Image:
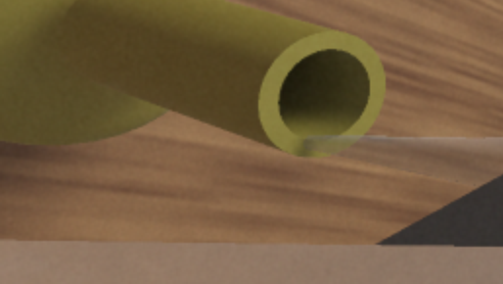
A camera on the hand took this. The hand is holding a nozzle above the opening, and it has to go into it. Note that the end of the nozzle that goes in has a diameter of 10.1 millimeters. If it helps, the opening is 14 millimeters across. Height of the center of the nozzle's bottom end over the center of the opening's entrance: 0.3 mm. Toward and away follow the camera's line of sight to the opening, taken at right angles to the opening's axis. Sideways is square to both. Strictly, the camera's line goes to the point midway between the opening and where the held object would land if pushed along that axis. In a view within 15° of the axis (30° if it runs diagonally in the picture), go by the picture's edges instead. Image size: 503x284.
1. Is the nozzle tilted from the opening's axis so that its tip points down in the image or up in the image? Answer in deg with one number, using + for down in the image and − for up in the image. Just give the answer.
10
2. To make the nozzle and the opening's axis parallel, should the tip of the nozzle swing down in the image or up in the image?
up
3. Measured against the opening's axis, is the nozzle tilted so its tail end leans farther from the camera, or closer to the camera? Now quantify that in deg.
6 degrees farther
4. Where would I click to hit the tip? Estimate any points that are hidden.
[309, 142]
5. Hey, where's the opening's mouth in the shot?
[326, 95]
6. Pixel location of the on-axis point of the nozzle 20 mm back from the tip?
[423, 155]
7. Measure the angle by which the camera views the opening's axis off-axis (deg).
37
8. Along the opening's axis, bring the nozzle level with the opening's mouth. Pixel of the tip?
[308, 141]
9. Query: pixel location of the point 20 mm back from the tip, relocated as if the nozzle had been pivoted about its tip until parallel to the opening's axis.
[404, 175]
